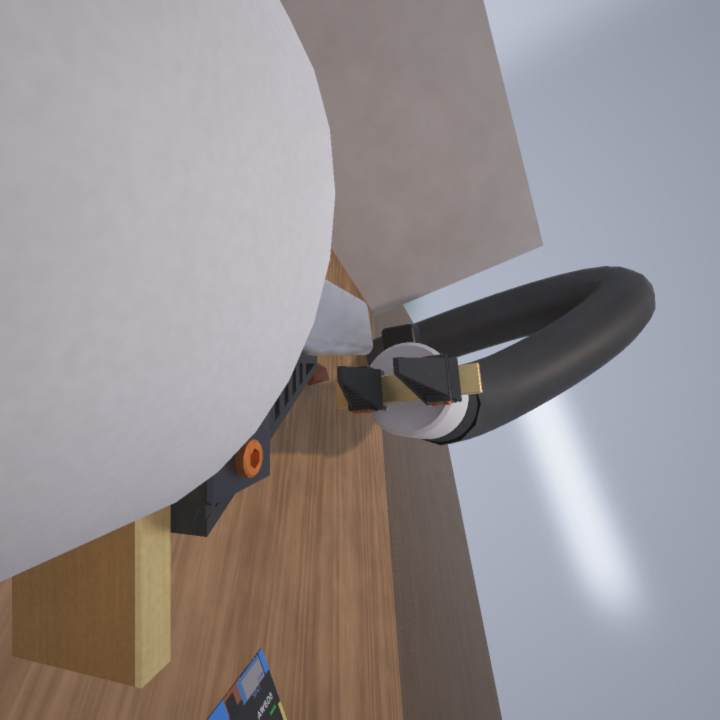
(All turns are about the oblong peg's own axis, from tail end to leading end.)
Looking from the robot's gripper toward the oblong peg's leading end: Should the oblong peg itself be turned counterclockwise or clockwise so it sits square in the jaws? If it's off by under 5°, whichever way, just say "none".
clockwise
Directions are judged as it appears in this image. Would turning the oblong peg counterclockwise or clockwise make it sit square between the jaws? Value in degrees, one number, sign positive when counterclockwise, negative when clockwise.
-8
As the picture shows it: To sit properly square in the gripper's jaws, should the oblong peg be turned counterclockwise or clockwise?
clockwise
